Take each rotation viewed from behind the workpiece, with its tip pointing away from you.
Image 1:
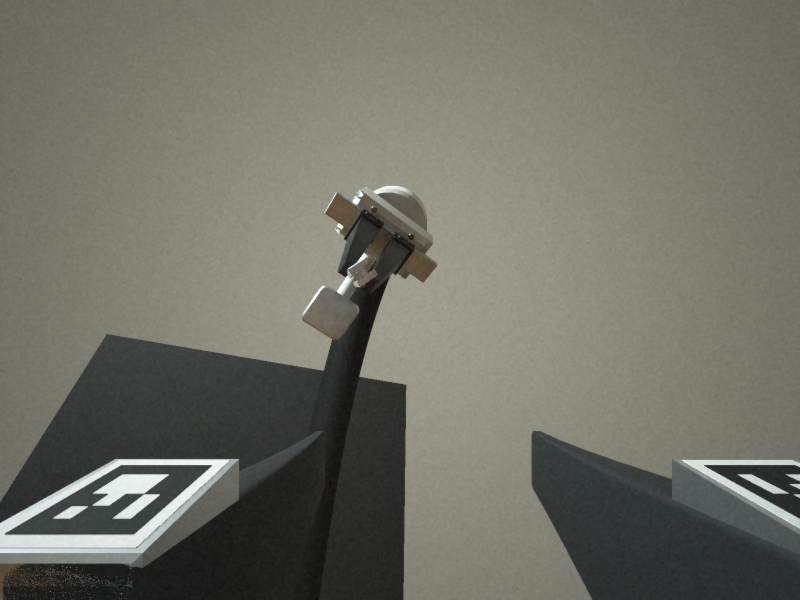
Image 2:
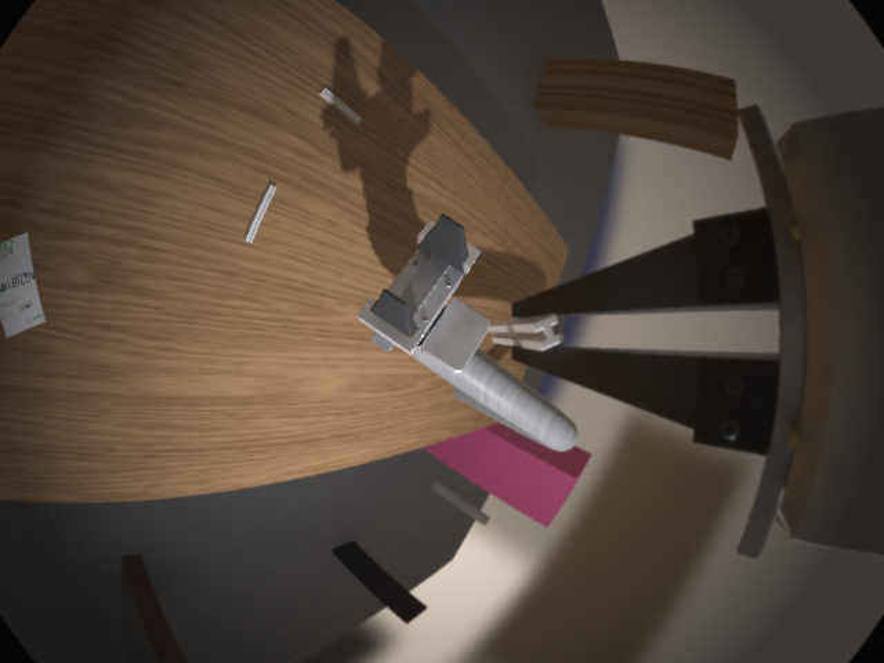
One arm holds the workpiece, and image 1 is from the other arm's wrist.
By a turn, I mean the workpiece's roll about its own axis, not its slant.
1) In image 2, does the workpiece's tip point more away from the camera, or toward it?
Away
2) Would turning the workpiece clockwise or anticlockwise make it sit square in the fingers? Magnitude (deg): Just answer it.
21° clockwise
